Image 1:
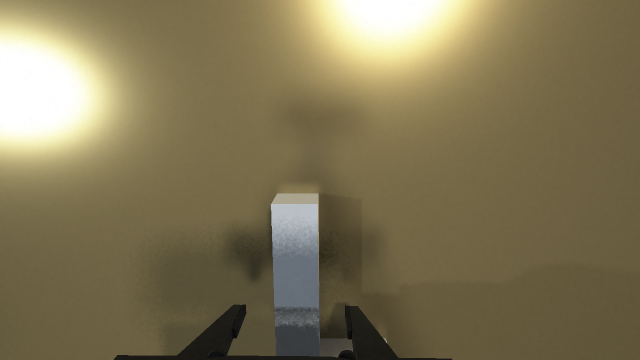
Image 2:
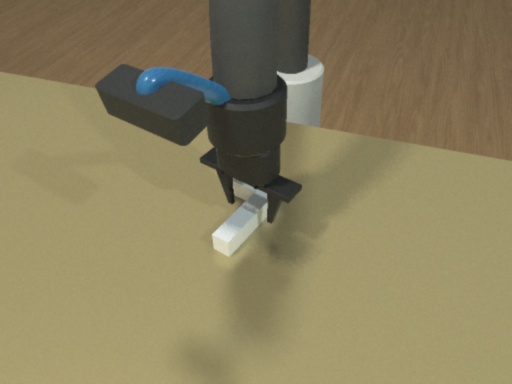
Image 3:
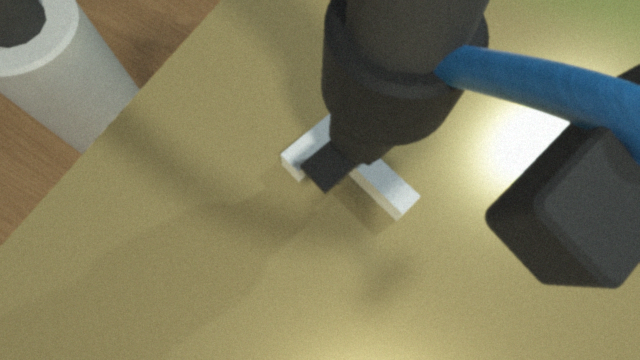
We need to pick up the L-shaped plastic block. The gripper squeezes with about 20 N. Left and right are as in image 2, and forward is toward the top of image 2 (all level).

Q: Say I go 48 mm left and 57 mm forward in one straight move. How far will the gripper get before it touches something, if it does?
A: About 13 mm
